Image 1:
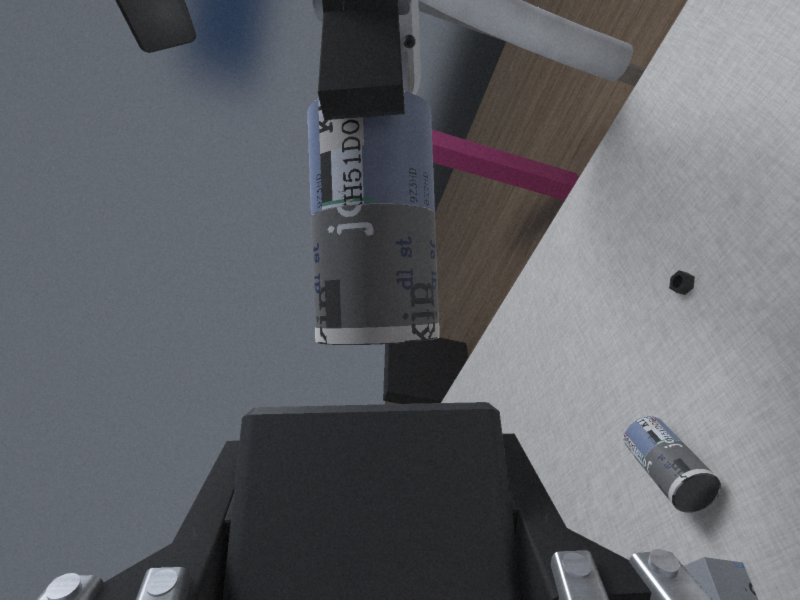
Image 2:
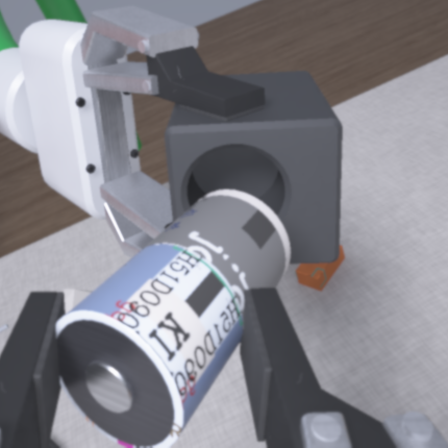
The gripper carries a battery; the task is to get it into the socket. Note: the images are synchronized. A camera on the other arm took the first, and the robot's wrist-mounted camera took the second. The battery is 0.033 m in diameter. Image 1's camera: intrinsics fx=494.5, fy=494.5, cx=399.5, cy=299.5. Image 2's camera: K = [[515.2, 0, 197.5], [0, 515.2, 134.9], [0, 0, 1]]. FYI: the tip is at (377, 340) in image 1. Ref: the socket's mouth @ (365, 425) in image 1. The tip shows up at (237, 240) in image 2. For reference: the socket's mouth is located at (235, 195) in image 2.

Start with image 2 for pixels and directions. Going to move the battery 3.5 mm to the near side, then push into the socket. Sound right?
Not yet. Swing the battery's tail end 25° right, pivoting on its tip. Then make that move, and slide it straight in.
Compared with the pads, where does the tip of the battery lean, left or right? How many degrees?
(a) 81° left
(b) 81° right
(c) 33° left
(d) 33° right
d
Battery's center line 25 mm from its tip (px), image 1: (374, 246)
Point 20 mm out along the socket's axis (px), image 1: (364, 349)
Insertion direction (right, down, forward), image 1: [0.04, 0.90, -0.44]
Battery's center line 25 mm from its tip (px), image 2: (197, 286)
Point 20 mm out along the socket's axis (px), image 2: (236, 225)
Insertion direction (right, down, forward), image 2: [0.06, -0.34, 0.94]
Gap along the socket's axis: 22.6 mm
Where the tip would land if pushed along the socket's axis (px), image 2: (236, 204)
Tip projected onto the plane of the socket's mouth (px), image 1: (379, 425)
